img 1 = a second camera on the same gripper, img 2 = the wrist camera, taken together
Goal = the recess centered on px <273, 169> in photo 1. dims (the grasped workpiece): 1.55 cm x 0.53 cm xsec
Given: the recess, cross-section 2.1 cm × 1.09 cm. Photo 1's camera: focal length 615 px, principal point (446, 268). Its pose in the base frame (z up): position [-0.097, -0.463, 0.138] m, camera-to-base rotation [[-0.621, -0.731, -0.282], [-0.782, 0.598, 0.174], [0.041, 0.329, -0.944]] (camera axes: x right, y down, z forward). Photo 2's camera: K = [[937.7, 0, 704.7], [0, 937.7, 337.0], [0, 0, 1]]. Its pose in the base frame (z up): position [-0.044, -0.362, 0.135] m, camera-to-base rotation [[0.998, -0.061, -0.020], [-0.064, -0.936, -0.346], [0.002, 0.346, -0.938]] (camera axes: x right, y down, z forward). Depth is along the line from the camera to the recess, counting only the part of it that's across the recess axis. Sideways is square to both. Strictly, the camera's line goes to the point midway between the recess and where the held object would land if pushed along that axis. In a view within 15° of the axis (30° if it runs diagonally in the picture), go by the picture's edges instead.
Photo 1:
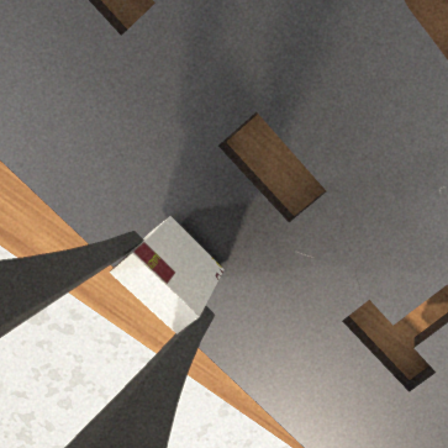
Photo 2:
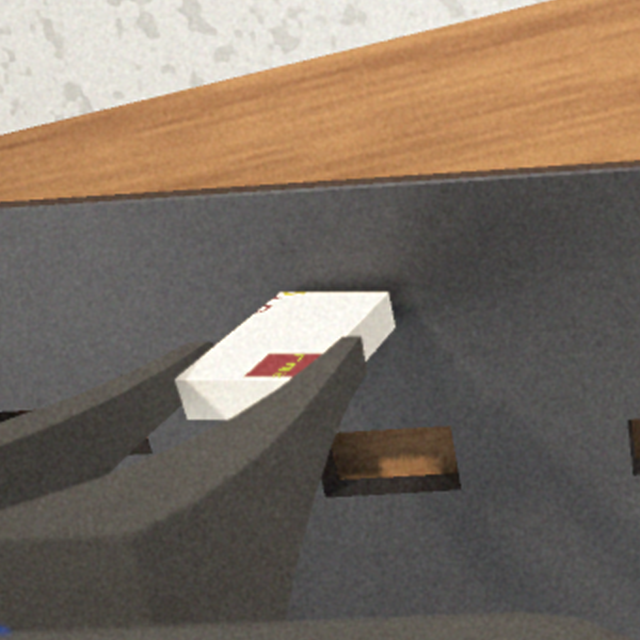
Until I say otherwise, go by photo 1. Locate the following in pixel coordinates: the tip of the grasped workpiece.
(188, 250)
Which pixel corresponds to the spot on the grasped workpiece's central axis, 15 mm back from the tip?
(170, 274)
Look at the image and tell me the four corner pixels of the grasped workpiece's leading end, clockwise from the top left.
(151, 231), (170, 215), (224, 269), (205, 284)
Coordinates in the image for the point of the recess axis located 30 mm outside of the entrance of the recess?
(231, 201)
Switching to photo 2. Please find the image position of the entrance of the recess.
(387, 462)
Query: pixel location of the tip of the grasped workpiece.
(338, 310)
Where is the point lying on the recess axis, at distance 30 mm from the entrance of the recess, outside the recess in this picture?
(308, 579)
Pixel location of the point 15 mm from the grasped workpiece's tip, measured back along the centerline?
(287, 359)
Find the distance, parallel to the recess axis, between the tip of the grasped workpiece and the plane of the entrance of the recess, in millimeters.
2.4 mm
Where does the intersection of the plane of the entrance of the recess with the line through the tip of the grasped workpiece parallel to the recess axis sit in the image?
(344, 304)
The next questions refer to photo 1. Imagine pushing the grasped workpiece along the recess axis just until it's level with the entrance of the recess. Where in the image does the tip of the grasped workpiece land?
(192, 247)
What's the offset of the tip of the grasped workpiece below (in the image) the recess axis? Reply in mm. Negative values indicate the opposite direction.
16.8
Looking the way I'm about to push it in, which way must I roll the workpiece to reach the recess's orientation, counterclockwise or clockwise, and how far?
Counterclockwise, 2°.
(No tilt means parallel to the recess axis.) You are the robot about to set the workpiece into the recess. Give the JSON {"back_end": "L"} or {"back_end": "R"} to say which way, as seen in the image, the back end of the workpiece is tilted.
{"back_end": "R"}
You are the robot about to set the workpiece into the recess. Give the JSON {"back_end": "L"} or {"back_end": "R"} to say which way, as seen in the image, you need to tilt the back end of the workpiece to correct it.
{"back_end": "L"}
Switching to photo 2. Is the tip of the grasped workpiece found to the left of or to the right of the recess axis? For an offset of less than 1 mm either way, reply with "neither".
Left
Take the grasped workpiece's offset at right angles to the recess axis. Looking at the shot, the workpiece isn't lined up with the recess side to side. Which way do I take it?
Right
